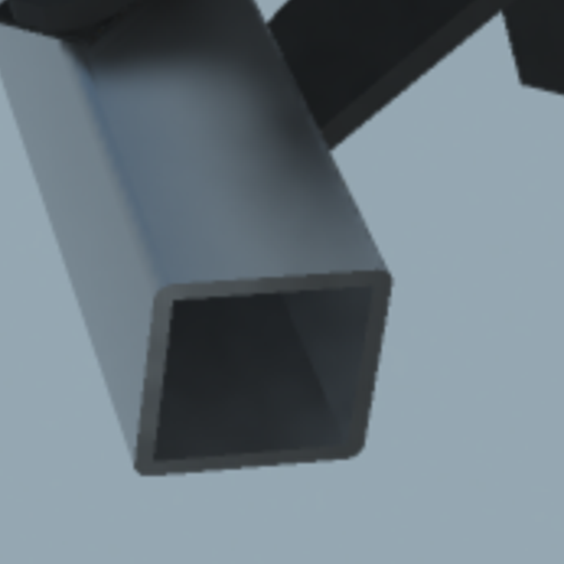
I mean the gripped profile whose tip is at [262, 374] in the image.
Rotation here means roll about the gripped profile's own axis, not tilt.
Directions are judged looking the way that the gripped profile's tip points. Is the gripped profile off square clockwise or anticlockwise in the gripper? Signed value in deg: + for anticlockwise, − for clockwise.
21

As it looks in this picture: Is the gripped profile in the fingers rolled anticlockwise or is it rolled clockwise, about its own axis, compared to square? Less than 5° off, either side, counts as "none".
Clockwise
